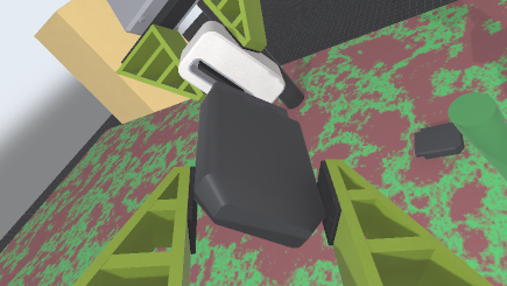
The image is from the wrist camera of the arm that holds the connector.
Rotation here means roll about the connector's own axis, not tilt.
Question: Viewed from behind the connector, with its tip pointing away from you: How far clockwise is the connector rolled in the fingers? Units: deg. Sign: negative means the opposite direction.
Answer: 28
